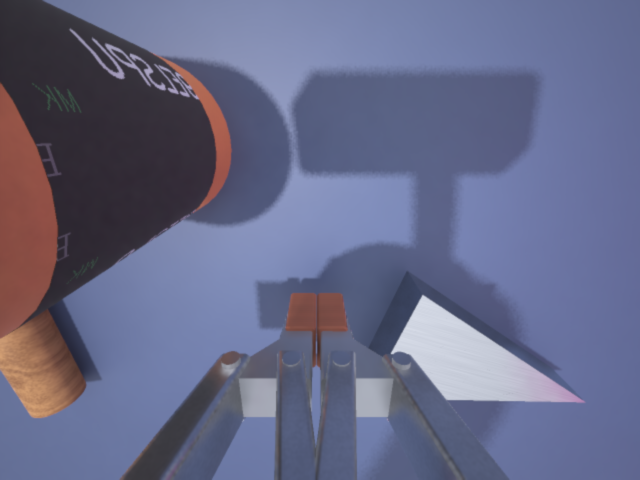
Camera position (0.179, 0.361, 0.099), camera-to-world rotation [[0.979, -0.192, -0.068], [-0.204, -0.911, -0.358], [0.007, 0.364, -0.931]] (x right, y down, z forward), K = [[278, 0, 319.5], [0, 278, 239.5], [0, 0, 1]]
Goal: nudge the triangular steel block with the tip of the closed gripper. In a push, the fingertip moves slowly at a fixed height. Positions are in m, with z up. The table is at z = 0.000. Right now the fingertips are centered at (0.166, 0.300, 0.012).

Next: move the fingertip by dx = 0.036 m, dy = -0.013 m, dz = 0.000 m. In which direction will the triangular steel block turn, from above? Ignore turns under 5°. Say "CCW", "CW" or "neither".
CW

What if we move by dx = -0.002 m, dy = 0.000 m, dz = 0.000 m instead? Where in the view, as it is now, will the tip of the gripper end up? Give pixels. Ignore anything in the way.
(311, 312)

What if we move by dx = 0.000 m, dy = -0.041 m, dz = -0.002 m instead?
(336, 386)

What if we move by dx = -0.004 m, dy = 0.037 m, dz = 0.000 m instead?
(279, 221)
